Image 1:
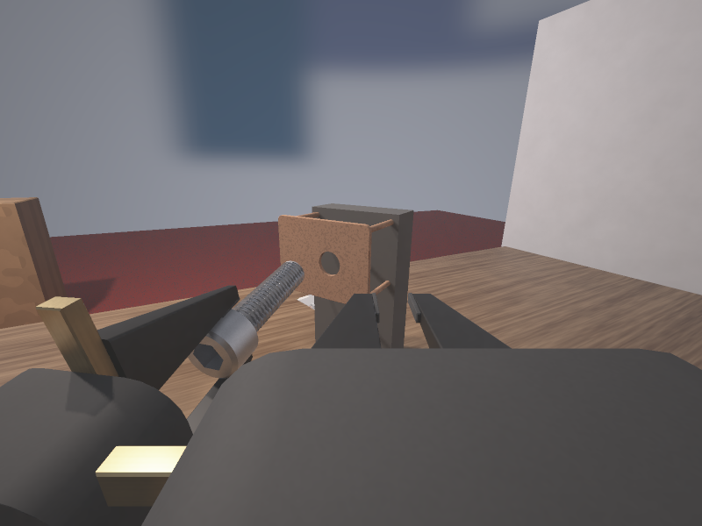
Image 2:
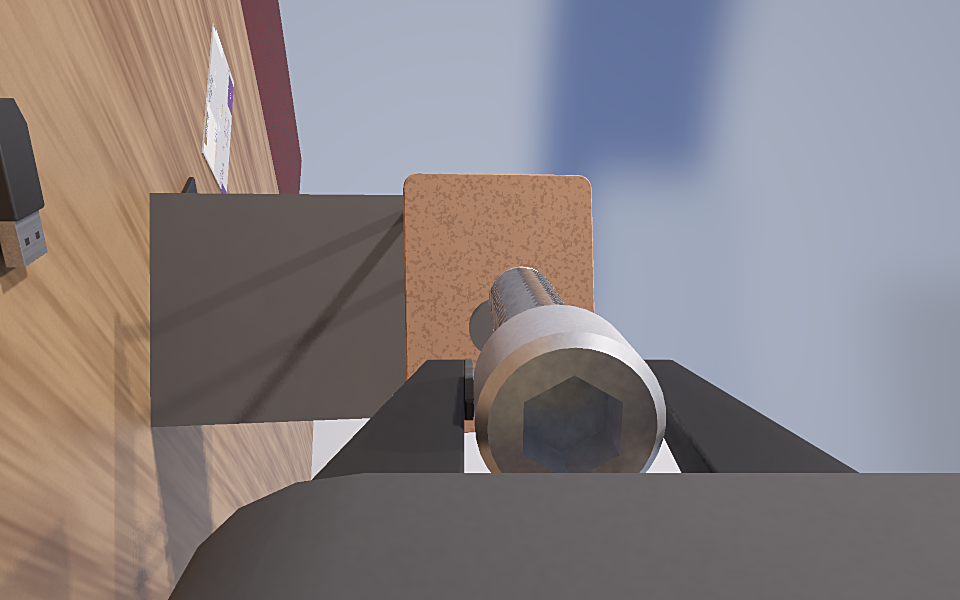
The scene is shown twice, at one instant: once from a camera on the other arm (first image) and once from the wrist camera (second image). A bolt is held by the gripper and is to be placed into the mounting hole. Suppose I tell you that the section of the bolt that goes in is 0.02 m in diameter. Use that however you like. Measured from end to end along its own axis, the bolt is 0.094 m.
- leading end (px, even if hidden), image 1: [293, 272]
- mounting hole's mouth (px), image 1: [329, 263]
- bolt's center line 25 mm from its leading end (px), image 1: [277, 288]
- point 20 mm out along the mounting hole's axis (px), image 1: [314, 270]
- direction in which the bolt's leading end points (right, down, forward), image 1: [0.28, -0.42, 0.87]
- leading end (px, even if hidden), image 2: [520, 297]
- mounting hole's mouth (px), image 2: [498, 327]
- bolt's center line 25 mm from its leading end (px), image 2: [528, 318]
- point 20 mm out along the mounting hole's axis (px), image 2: [509, 328]
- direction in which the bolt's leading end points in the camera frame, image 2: [0.00, -0.22, 0.98]
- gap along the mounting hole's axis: 33 mm
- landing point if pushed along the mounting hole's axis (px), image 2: [499, 299]
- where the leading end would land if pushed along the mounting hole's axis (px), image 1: [319, 261]

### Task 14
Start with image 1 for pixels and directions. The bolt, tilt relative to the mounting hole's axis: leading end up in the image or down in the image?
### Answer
up

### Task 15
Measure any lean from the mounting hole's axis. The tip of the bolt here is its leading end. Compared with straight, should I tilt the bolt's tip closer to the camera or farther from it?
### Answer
Closer to the camera.

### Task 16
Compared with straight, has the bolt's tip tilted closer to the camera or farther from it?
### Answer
Farther from the camera.

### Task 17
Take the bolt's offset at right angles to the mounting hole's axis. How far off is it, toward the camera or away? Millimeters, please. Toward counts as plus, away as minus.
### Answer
-8 mm

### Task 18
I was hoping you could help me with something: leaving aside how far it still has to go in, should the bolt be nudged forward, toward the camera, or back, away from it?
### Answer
forward
